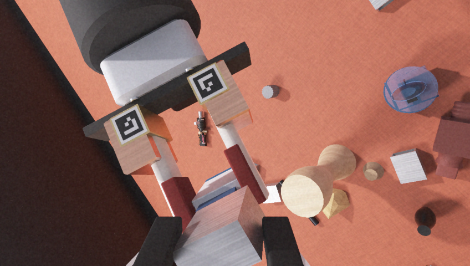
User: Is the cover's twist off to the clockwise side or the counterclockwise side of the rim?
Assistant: counterclockwise
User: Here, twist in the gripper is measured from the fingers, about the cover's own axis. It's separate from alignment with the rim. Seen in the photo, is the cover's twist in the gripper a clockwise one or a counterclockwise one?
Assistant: It's a counterclockwise twist.
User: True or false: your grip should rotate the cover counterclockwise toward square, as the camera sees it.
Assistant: False
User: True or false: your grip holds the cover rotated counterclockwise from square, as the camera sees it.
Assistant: True
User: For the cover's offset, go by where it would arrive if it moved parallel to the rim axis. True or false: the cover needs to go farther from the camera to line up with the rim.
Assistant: True
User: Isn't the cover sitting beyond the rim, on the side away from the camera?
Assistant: No
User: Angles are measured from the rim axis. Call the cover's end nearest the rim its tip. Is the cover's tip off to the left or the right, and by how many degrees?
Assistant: The right, 4°
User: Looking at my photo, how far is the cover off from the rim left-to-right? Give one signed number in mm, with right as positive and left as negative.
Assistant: +5 mm
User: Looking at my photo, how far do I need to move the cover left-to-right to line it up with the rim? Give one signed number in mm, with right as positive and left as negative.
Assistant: -5 mm
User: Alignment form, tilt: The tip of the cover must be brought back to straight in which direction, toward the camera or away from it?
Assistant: The tip must be brought back 8° away from the camera.
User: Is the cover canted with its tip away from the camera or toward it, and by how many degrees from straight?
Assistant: Tip toward the camera, 8°
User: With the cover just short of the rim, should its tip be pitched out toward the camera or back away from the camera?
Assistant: Back away from the camera
